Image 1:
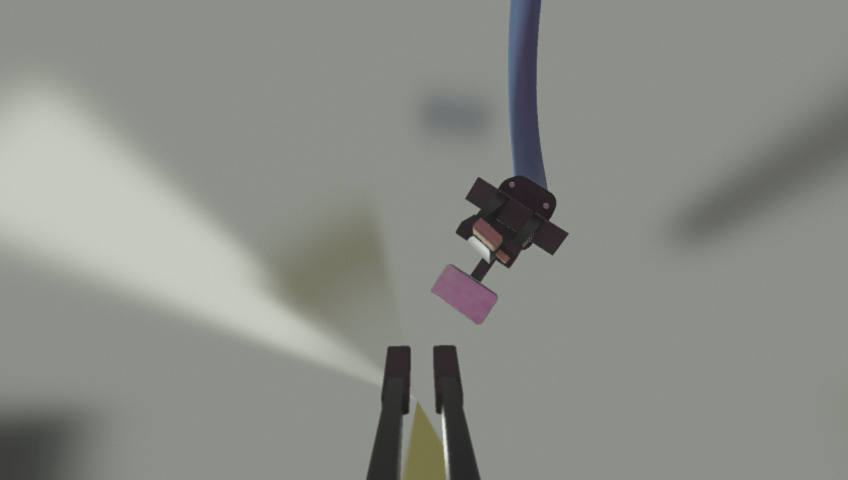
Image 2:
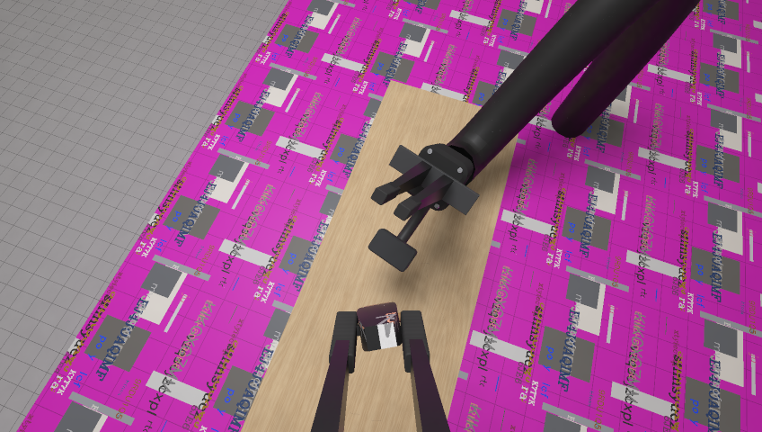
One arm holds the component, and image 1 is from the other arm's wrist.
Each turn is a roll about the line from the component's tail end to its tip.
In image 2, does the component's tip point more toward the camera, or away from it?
away
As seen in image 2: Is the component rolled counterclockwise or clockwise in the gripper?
counterclockwise
